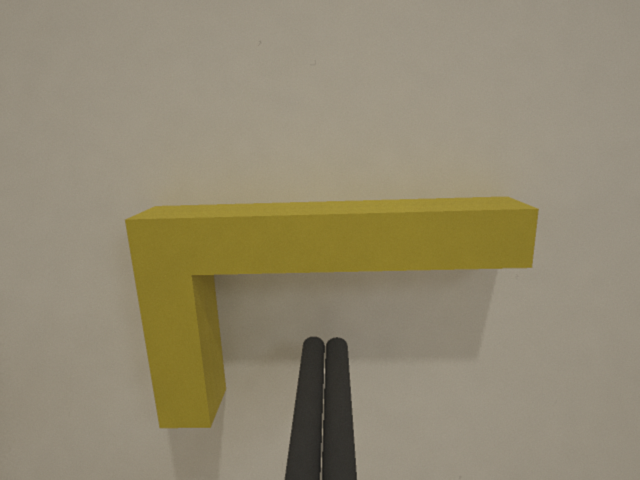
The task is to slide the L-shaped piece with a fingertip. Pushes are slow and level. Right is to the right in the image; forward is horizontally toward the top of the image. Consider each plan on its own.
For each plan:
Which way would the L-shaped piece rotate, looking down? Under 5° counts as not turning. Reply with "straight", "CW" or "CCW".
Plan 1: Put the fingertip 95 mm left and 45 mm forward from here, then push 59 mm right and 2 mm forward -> CW
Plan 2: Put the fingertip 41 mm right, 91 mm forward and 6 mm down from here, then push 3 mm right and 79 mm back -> CW
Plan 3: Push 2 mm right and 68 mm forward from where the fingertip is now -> CCW
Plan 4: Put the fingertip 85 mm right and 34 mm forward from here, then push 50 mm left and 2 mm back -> straight
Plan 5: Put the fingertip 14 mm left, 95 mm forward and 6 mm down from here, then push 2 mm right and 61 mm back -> straight
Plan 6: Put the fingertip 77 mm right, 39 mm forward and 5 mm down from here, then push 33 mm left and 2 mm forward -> straight
